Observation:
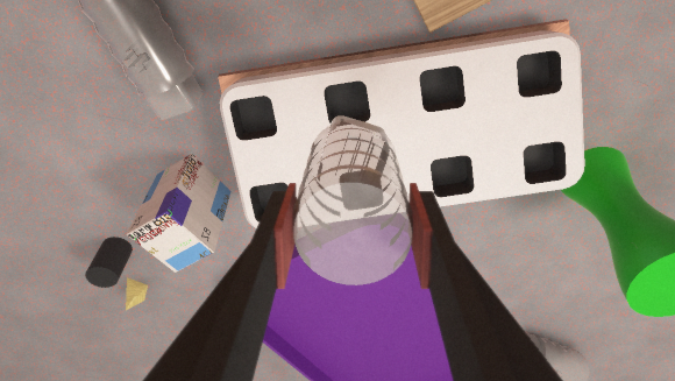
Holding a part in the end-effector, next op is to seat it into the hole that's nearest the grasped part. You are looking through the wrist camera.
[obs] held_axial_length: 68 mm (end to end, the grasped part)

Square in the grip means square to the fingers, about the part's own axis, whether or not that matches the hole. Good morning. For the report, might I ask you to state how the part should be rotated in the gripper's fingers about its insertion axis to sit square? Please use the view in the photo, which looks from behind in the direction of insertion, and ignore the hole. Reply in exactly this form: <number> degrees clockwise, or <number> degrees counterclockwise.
17 degrees counterclockwise
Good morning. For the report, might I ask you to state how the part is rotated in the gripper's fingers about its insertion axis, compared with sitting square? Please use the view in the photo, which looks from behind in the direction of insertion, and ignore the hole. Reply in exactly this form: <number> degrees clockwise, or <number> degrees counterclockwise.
17 degrees clockwise
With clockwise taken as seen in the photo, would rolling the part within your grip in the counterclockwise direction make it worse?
No
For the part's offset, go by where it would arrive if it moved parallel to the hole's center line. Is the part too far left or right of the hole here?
right
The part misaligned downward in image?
Yes
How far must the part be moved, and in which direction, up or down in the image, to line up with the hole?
3.1 mm up
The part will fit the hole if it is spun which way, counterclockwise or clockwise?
counterclockwise
